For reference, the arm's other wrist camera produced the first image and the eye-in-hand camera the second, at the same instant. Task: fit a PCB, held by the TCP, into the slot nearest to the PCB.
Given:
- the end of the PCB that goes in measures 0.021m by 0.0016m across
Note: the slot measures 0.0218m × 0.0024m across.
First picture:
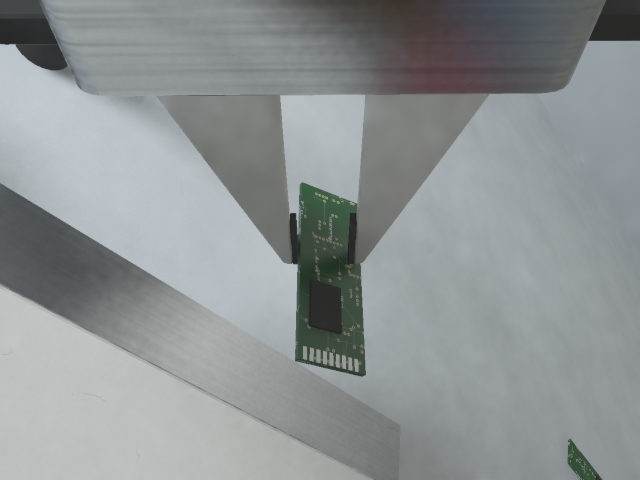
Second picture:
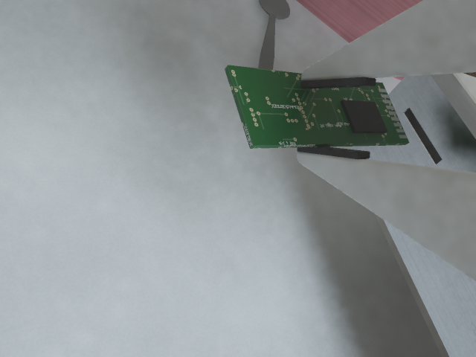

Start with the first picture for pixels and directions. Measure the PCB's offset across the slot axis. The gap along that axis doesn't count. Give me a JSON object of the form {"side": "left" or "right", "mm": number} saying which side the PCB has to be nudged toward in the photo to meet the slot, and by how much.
{"side": "left", "mm": 5.1}

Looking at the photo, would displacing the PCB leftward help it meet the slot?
Yes

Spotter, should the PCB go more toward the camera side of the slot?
Yes

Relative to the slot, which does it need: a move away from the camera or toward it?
toward

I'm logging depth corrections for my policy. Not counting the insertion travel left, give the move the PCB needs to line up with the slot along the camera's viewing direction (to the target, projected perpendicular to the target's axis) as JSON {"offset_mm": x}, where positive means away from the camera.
{"offset_mm": -1.7}

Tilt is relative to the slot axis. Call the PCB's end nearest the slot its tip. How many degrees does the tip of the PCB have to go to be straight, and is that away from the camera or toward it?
7°, toward the camera

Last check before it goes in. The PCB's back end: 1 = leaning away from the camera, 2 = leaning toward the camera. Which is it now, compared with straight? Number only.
2

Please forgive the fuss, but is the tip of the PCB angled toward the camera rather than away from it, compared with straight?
No

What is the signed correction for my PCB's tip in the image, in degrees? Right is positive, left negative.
-8°

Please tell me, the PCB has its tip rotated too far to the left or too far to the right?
Too far to the right.
